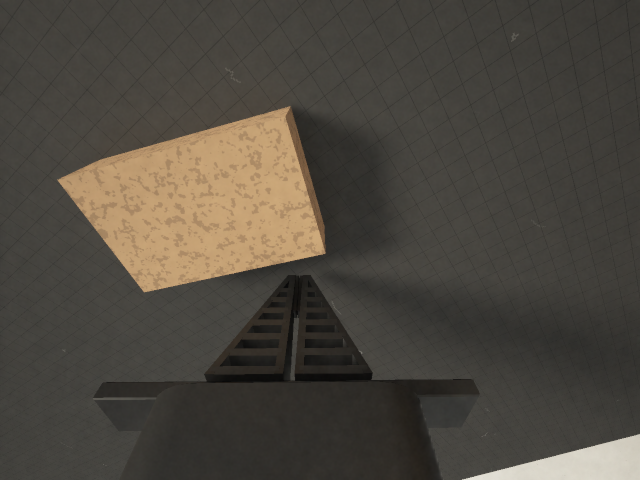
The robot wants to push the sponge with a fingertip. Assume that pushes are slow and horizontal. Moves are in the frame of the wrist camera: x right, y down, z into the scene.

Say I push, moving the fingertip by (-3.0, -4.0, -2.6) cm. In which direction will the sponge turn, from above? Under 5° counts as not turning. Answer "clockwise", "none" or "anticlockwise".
anticlockwise

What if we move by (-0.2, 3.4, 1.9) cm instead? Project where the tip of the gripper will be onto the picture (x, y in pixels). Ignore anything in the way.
(298, 329)

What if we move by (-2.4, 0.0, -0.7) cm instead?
(252, 280)

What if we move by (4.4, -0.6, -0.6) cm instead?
(381, 269)

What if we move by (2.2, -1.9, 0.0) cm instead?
(339, 243)
